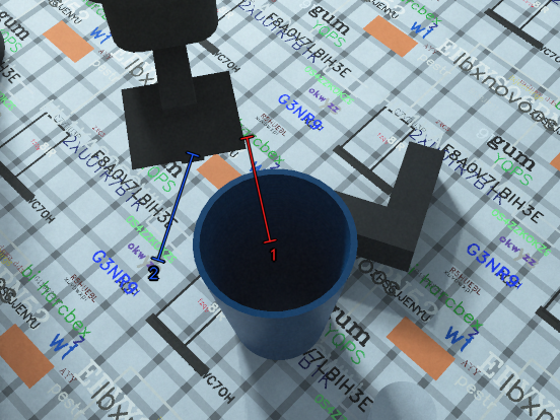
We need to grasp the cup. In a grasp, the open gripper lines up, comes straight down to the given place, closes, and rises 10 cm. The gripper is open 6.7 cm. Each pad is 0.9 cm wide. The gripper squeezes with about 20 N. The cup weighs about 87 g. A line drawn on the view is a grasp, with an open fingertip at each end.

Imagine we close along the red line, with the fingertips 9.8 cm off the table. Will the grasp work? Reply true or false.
true
